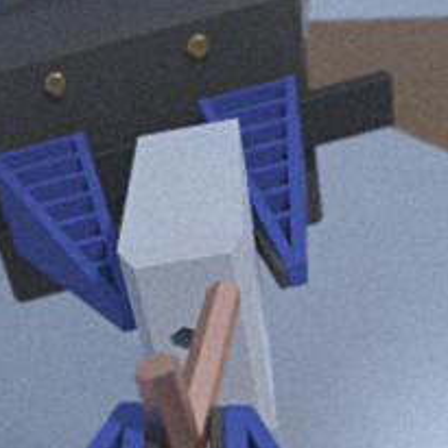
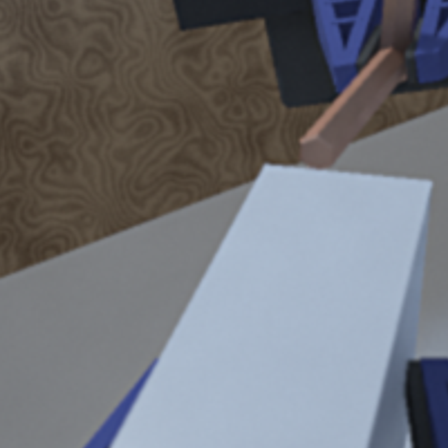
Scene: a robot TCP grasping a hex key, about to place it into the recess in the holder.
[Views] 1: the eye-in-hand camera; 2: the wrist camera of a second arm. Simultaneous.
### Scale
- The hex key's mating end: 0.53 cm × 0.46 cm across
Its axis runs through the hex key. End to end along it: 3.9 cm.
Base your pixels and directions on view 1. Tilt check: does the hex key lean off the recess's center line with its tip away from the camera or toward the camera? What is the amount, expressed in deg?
toward, 2°

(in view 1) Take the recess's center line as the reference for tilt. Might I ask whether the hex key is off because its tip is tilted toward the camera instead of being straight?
Yes

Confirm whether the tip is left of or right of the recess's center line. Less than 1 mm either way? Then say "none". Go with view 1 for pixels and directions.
right

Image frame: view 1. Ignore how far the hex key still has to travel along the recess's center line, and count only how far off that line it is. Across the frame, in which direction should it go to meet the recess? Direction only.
left

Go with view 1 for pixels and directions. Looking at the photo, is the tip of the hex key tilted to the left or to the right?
To the right.

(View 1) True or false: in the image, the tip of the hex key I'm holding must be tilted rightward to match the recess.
False

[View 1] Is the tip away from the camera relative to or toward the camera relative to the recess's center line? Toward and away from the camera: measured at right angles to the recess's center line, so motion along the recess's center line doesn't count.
toward

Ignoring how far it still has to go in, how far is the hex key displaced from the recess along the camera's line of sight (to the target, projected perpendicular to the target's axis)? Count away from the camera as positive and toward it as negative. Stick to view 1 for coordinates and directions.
-14 mm
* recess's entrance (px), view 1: (187, 342)
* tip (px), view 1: (224, 293)
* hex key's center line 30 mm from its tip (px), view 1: (191, 420)
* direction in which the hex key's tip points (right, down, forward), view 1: [0.18, -0.65, 0.74]
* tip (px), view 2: (315, 154)
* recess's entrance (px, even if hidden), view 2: (362, 285)
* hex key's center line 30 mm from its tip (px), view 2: (383, 73)
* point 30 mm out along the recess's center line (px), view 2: (395, 178)
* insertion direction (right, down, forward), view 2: [-0.22, 0.64, -0.74]
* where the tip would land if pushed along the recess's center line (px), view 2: (299, 188)
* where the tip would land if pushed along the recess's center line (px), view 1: (224, 263)

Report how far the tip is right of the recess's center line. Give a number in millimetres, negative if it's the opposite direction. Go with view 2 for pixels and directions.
-12
